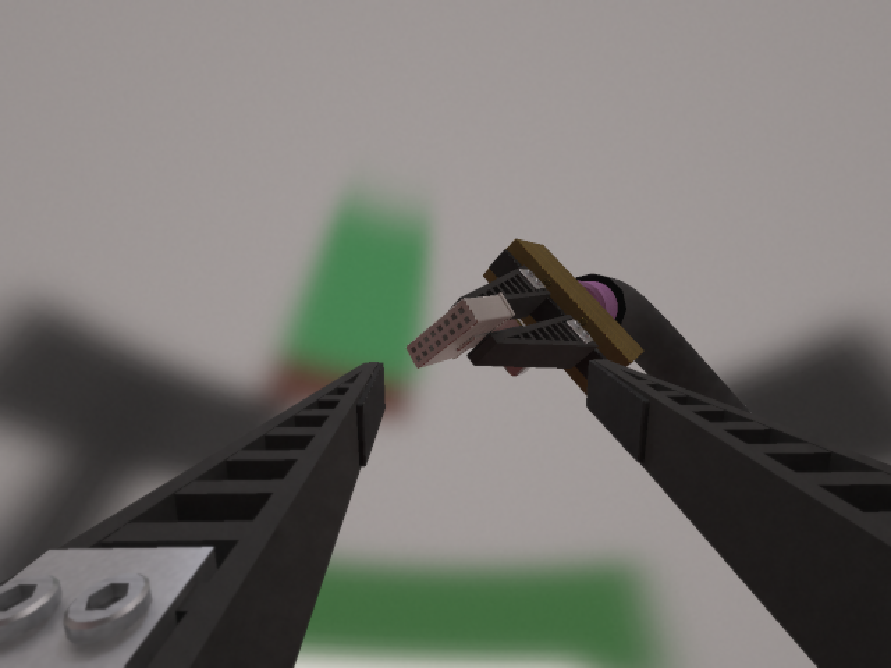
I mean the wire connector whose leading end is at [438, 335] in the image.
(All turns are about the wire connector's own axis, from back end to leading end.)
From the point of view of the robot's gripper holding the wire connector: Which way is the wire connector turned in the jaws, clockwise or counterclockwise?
counterclockwise
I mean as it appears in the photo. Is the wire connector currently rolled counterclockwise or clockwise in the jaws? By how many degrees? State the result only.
clockwise, 9°
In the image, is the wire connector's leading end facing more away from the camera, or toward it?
toward
